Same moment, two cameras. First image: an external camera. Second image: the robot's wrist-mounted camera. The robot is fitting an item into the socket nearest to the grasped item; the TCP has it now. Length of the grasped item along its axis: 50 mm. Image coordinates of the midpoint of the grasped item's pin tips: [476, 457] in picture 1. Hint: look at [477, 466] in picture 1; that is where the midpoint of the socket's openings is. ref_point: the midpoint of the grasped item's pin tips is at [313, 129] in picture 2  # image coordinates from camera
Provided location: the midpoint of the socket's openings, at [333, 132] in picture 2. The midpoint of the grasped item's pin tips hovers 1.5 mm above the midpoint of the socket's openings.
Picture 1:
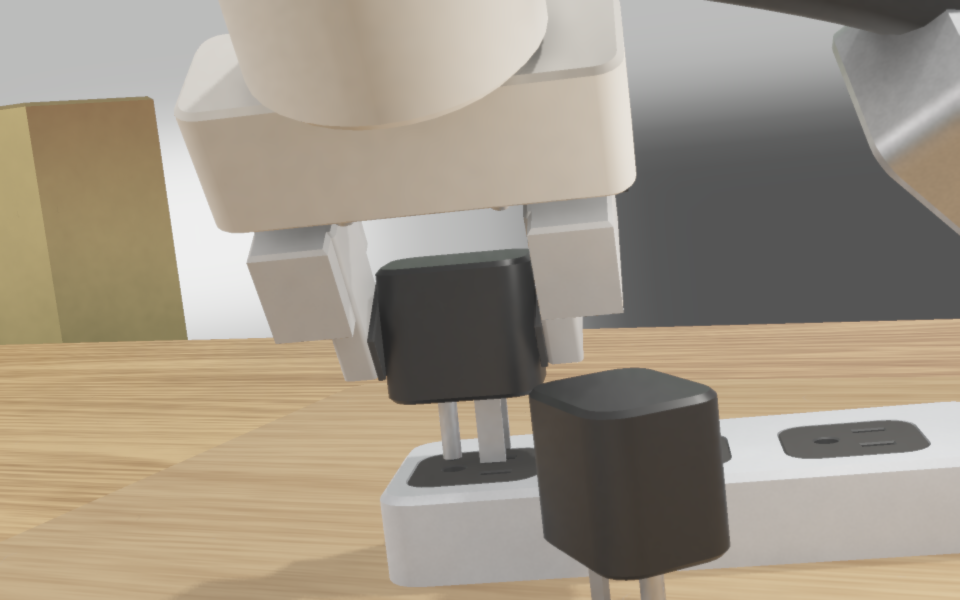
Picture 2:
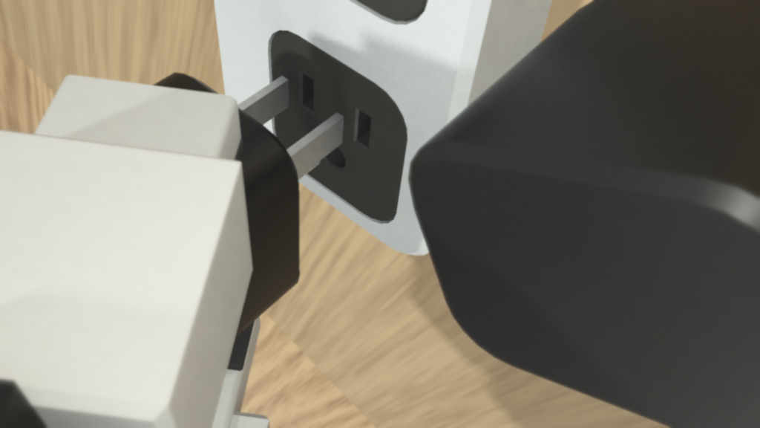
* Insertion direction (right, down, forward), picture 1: [0.11, 0.98, 0.14]
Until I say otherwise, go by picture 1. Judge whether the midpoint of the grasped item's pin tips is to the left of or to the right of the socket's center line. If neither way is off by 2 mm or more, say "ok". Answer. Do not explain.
ok
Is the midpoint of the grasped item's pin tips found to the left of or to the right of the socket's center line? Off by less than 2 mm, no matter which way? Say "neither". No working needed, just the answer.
neither
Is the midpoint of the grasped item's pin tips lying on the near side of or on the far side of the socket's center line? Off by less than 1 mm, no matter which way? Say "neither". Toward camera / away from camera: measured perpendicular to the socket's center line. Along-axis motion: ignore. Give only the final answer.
Far side
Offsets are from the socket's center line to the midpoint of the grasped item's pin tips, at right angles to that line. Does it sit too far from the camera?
Yes.
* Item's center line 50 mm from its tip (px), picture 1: [456, 260]
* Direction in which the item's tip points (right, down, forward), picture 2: [0.64, -0.57, 0.52]
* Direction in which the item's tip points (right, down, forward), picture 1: [0.10, 0.99, 0.13]
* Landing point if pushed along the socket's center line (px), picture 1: [476, 463]
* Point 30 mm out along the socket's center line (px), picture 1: [463, 348]
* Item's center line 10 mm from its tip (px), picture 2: [272, 159]
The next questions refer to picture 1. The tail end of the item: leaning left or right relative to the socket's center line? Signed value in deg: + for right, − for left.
1
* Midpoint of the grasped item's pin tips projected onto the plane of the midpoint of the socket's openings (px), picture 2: [318, 125]
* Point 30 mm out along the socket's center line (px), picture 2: [203, 233]
